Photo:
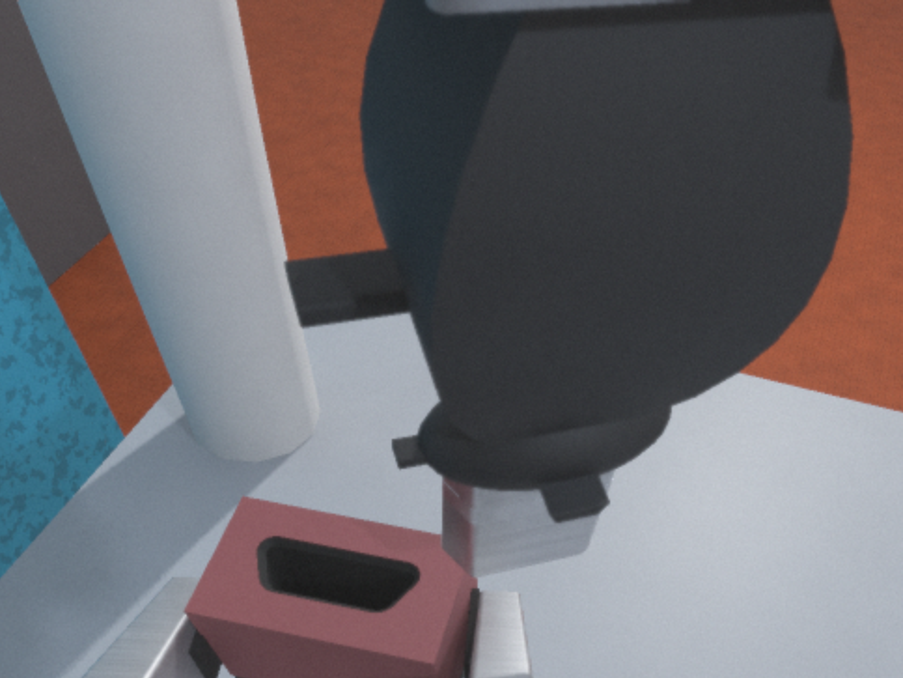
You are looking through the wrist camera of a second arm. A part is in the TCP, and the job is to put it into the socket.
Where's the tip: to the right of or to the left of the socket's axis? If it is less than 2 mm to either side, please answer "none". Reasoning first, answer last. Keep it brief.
Tip at (523, 549), socket at (332, 575)
Gap along the axis ≈ 10.2 mm
Pushed straight in, it lands at (522, 593)
Its miss has a component of 183.4 px to the right
Scale that way ≈ 7.26 px/mm
Offset = 183.4 / 7.26 = 25.3 mm
Answer: Right

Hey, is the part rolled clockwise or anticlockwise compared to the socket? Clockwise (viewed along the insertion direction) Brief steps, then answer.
Across its tip, its midline runs from (452, 564) to (590, 534)
Matched to the socket, that would run from (452, 530) to (593, 567)
So it's rolled about 31° anticlockwise
Answer: Anticlockwise

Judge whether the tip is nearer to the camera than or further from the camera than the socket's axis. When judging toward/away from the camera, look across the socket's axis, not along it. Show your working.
Tip at (523, 549), socket at (332, 575)
Gap along the axis ≈ 10.2 mm
Pushed straight in, it lands at (522, 593)
Its miss has a component of 51.1 px nearer to the camera
Scale that way ≈ 6.03 px/mm
Offset = 51.1 / 6.03 = 8.5 mm
Answer: Nearer

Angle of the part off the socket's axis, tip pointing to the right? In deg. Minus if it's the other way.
-5

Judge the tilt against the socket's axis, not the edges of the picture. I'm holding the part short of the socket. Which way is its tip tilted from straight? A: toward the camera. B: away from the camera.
B

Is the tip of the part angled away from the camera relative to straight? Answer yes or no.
yes

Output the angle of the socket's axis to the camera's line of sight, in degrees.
37°
